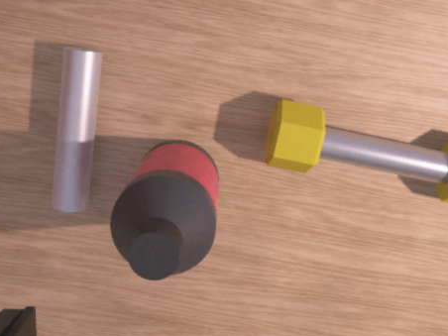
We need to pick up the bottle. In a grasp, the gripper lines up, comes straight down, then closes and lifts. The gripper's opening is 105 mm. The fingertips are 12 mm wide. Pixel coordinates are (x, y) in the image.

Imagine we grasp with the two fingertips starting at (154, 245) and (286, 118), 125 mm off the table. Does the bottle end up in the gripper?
No.
